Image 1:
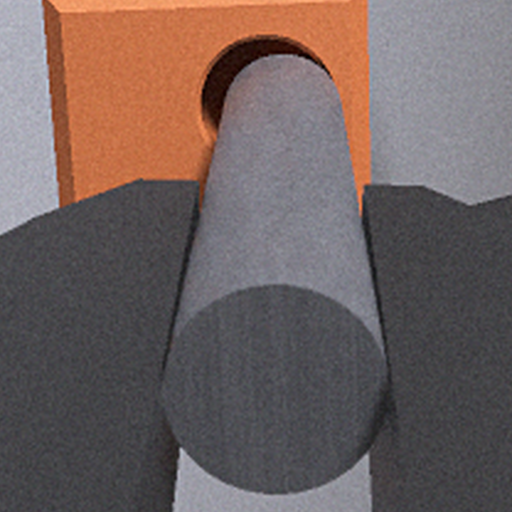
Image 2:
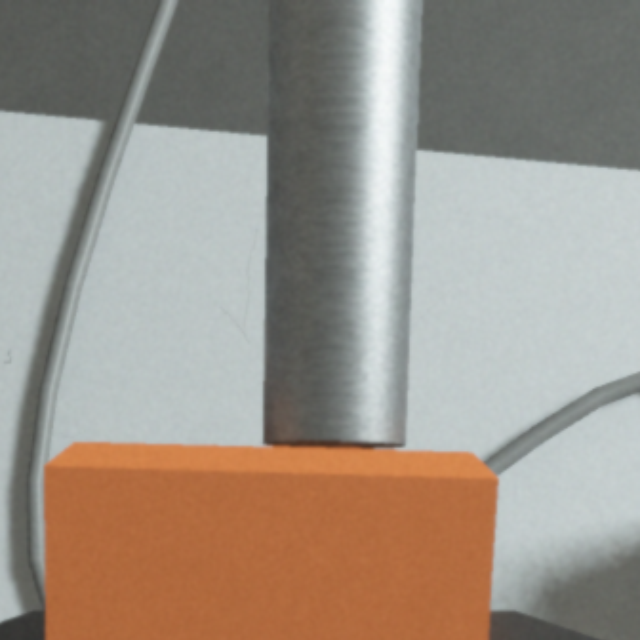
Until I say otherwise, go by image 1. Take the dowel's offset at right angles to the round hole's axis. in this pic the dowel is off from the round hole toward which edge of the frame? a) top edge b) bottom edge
b

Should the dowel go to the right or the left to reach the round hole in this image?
The left

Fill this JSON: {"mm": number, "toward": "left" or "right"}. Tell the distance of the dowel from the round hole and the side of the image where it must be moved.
{"mm": 1.8, "toward": "left"}

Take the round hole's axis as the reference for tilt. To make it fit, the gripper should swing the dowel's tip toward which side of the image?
Left

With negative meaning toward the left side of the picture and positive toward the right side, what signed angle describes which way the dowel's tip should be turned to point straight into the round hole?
-2°
